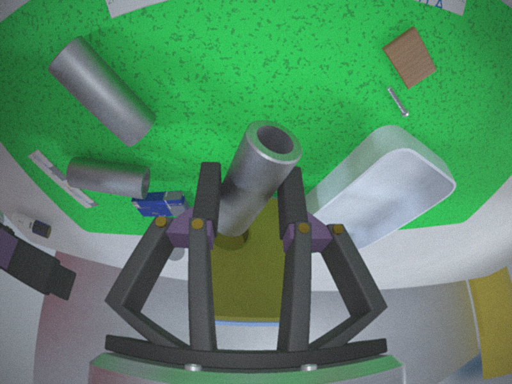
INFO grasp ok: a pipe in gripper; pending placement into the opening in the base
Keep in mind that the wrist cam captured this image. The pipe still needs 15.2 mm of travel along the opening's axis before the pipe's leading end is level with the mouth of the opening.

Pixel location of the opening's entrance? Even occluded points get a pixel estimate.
(229, 230)

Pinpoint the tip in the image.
(229, 217)

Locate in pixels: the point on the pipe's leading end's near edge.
(225, 235)

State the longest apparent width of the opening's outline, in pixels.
39 px

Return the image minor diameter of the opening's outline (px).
34 px

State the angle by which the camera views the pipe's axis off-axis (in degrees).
33°

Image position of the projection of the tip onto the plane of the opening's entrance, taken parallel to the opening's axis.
(227, 228)

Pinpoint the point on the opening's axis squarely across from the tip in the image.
(232, 219)

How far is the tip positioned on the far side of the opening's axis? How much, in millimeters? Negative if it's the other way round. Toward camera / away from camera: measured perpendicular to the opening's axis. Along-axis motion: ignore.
+0.4

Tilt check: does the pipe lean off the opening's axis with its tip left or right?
Left

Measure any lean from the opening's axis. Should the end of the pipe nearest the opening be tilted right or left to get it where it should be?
right

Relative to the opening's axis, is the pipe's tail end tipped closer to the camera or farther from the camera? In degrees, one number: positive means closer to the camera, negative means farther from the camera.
-2

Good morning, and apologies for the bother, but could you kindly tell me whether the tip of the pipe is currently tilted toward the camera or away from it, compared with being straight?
Toward
